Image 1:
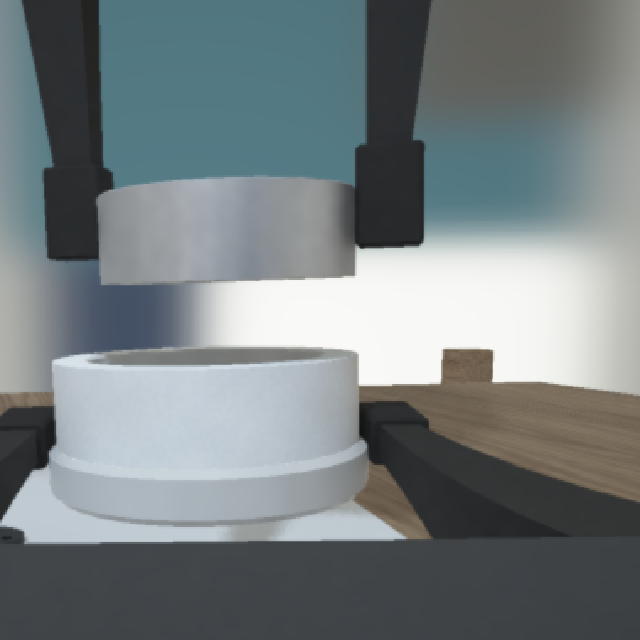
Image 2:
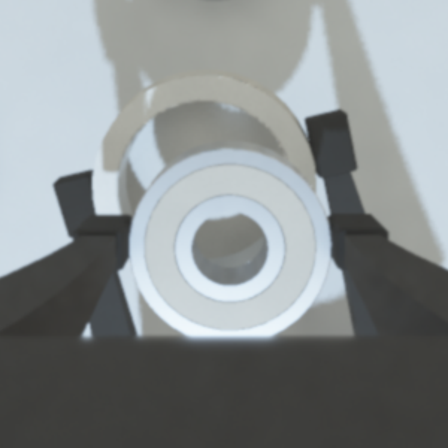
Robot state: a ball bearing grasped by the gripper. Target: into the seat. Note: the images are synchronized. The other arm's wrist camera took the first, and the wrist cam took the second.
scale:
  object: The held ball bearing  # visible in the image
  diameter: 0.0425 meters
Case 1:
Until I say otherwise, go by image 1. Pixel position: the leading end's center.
(227, 280)
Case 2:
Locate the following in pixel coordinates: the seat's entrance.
(204, 355)
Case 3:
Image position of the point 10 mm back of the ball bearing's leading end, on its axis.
(226, 220)
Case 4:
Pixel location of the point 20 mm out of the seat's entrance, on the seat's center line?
(201, 244)
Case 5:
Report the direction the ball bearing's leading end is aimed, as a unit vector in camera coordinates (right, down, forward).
[0.03, 0.99, 0.14]
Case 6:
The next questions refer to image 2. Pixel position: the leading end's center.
(229, 233)
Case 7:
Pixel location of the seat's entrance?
(204, 189)
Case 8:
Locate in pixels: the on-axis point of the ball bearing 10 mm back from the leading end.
(229, 244)
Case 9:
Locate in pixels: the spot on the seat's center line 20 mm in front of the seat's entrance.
(201, 204)
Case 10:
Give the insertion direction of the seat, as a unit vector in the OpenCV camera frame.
[0.02, -0.19, 0.98]
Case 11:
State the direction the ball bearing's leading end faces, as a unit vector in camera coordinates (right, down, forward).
[0.02, -0.20, 0.98]
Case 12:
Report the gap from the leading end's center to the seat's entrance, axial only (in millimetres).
13.2 mm
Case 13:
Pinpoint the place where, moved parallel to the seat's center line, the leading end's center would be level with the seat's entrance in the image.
(229, 221)
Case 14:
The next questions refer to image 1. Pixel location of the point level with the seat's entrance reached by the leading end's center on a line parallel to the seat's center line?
(229, 359)
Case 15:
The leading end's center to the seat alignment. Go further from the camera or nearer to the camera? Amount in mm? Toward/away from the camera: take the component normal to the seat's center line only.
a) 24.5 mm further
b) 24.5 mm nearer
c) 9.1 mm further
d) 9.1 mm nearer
c
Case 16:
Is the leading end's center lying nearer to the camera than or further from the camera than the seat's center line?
Nearer
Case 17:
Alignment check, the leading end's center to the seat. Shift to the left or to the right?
Left
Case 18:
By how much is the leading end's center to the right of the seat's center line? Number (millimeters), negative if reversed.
4.3
